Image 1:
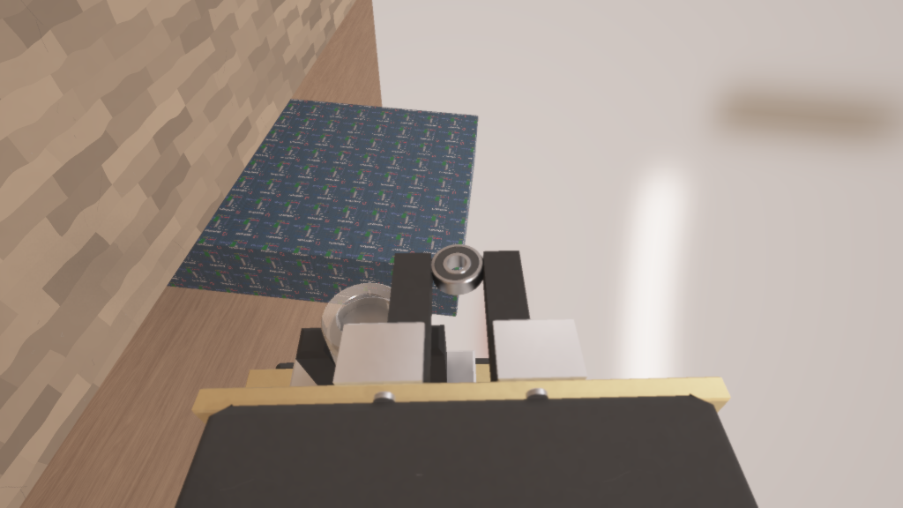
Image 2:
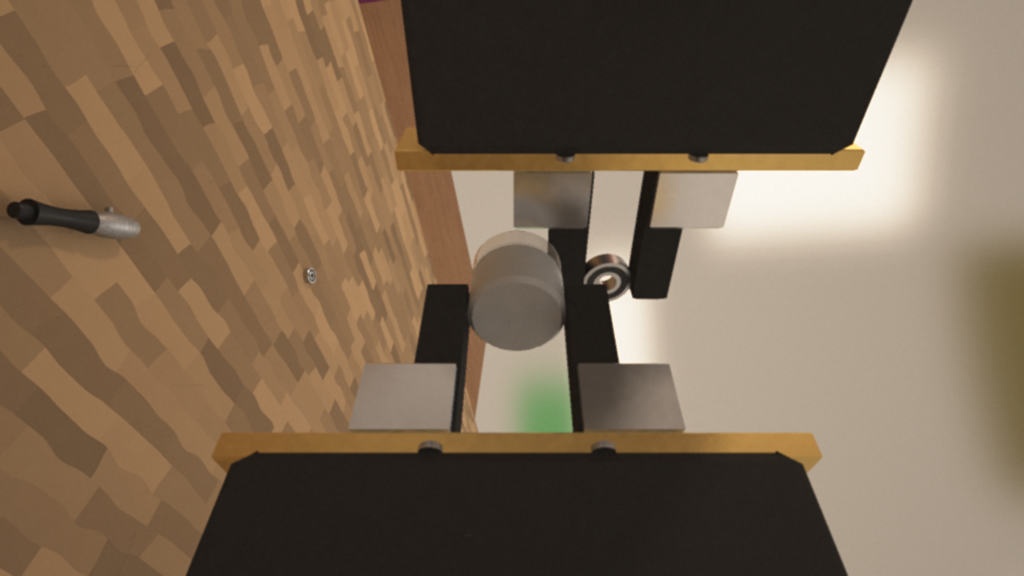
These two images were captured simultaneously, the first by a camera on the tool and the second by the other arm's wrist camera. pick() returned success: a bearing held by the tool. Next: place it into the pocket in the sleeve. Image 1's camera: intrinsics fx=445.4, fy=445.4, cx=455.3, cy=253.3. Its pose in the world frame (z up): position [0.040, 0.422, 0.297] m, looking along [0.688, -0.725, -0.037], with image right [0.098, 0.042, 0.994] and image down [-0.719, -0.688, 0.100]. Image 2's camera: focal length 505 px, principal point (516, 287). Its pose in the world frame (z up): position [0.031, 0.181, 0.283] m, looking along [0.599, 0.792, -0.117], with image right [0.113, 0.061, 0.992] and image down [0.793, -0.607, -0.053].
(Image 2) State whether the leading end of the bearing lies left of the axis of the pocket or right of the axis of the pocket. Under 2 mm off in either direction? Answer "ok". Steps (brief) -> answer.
Leading end at (607, 283), pocket at (516, 267)
Gap along the axis ≈ 6.0 mm
Pushed straight in, it lands at (609, 294)
Its miss has a component of 88.8 px right
Scale that way ≈ 3.22 px/mm
Offset = 88.8 / 3.22 = 27.6 mm
Final answer: right

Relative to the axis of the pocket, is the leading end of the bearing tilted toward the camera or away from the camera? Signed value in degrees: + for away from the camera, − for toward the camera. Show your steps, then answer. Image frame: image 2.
Leading end at (607, 283)
10 mm back along its center line: (601, 265)
If it were straight, that would be at (603, 266)
The difference has a component of 0.8 px toward the camera
At about 2.38 px/mm, that's 0.8 / 2.38 = 0.3 mm
Its back end leans asin(0.3 / 10) = 2° that way, so its leading end points away from the camera
Final answer: +2

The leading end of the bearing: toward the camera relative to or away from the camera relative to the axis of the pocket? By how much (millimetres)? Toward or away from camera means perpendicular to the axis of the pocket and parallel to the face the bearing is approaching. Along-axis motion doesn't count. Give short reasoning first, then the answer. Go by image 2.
Image 2: leading end at (607, 283), pocket at (516, 267)
Image 1: leading end at (458, 274), pocket at (364, 314)
Let g be the gap along the axis, d the offset away from image 2's camera, and s the offset to the right in image 2
s ≈ 27.6 mm
In image 2 it looks -5.2 mm out along the axis: 0.57 g - 0.81 d + 0.13 s = -5.2
In image 1 it looks 3.6 mm out along the axis: 0.62 g + 0.69 d - 0.38 s = 3.6
Solving: g = 6.0 mm, d = 15.1 mm
Final answer: away, 15.1 mm
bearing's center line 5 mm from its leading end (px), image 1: (456, 264)
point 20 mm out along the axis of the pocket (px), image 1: (351, 272)
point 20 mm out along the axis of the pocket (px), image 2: (516, 233)
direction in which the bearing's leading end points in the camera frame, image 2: [0.07, 0.62, -0.78]
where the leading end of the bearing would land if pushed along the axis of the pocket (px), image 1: (458, 286)
